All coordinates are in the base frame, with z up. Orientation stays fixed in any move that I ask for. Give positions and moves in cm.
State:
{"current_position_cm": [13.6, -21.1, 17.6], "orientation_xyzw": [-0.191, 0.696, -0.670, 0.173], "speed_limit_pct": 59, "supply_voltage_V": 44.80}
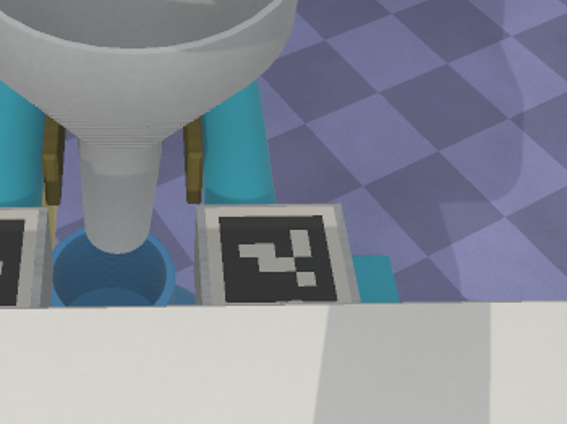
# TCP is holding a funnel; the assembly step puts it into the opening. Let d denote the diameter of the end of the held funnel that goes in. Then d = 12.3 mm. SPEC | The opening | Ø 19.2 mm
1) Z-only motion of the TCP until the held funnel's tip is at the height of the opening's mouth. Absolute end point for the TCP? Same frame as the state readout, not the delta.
[13.6, -21.1, 15.6]
